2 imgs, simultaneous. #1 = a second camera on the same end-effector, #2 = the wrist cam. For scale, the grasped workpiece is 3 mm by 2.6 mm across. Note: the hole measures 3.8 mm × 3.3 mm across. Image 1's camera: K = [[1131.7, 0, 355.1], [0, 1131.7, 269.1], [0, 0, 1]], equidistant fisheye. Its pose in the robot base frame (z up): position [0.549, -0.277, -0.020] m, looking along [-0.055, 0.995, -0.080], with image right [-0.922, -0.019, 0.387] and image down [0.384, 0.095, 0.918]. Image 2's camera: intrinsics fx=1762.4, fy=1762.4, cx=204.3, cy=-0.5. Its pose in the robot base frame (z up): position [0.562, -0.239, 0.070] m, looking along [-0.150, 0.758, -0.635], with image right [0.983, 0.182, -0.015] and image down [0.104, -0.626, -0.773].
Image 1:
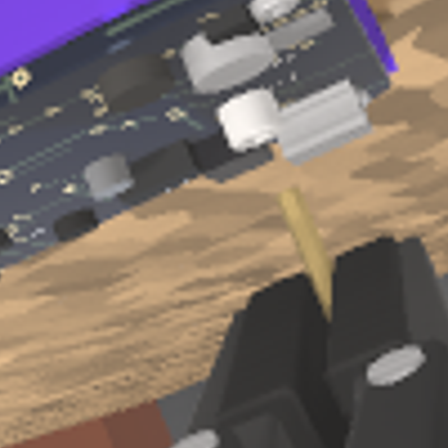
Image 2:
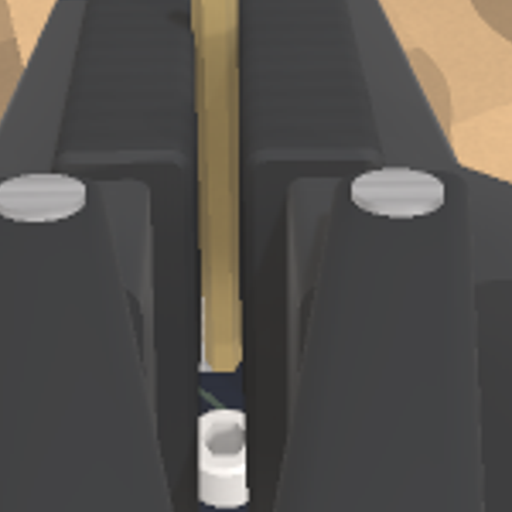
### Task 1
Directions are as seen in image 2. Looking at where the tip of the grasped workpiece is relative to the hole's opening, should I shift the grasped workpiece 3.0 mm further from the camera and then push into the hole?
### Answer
No. That move goes the wrong way. Move the grasped workpiece 3.0 mm nearer to the camera. Then push it straight in.
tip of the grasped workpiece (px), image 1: (286, 191)
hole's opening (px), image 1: (259, 138)
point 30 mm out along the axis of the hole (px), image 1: (364, 389)
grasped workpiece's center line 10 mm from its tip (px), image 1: (320, 272)
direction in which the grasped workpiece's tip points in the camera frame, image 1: [-0.39, -0.91, 0.11]
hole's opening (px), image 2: (225, 438)
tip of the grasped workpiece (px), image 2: (223, 359)
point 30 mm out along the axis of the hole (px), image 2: (221, 173)
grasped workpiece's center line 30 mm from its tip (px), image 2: (216, 85)
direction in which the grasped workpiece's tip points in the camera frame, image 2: [0.02, 0.76, 0.65]
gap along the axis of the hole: 6.2 mm
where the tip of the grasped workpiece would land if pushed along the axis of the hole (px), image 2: (224, 408)
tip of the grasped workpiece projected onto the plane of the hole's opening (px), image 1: (266, 142)
